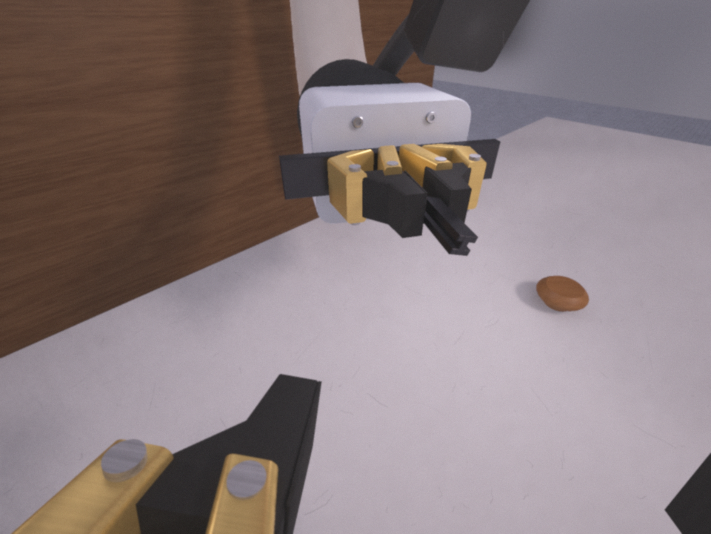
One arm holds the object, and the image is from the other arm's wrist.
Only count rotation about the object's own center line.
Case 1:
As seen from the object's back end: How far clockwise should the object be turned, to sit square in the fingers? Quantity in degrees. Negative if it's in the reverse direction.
17
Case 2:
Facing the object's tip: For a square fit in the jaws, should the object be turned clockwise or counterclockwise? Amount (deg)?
Counterclockwise, 17 degrees
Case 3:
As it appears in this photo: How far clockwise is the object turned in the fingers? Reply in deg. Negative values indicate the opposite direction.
17
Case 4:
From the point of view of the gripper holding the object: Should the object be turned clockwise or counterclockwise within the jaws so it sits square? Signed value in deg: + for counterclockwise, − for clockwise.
-17
